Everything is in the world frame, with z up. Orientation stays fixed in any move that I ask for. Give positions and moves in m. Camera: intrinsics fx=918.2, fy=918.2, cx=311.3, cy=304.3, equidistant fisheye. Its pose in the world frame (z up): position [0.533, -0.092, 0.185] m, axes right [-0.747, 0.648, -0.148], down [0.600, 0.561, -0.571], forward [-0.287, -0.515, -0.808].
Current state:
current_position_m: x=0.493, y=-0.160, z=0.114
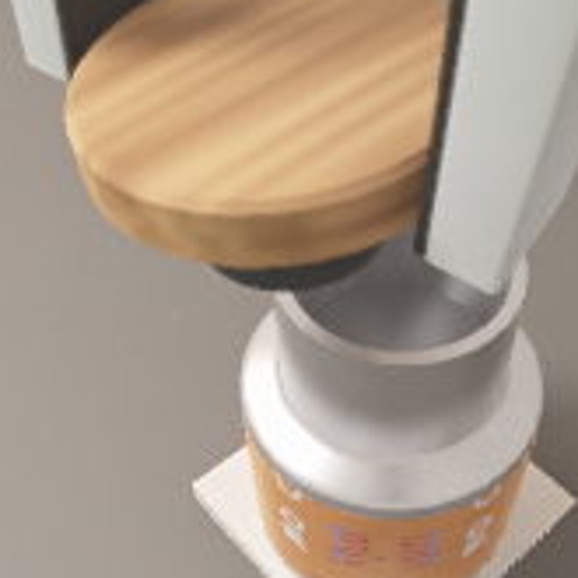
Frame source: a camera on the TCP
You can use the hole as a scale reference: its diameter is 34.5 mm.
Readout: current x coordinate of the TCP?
0.493
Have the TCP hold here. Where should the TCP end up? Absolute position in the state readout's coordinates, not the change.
x=0.493, y=-0.160, z=0.114
